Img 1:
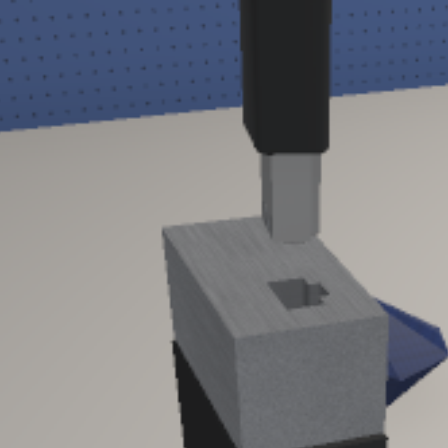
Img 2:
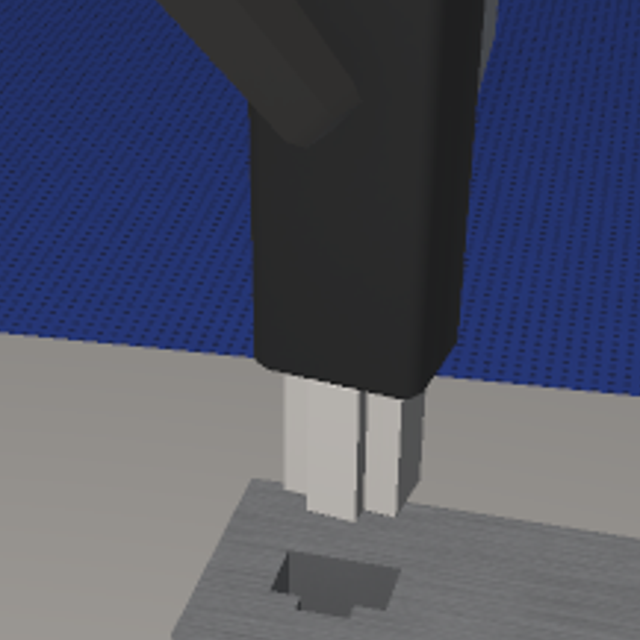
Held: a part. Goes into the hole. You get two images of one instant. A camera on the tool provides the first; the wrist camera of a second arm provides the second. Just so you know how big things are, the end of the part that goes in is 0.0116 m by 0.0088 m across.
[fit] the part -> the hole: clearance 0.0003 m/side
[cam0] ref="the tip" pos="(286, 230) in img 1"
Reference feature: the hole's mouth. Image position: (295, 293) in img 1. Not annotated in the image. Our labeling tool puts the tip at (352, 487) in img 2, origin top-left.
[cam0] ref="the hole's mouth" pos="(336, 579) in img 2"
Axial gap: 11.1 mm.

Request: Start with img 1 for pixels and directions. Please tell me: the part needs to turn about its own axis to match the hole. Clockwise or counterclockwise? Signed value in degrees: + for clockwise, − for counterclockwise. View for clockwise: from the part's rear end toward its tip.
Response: -8
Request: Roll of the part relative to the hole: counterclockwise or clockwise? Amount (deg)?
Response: clockwise, 8°
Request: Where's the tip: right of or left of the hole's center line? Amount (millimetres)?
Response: left, 1.3 mm
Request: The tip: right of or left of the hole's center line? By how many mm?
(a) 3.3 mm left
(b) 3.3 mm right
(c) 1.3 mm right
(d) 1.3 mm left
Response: d
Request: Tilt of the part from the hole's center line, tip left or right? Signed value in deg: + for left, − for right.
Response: 1
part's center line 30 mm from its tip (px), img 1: (284, 37)
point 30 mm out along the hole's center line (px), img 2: (344, 317)
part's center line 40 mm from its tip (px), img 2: (364, 82)
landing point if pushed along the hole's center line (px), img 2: (349, 576)
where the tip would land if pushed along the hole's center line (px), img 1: (288, 291)
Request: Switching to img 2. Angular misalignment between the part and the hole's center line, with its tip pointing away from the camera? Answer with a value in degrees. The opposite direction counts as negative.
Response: 1
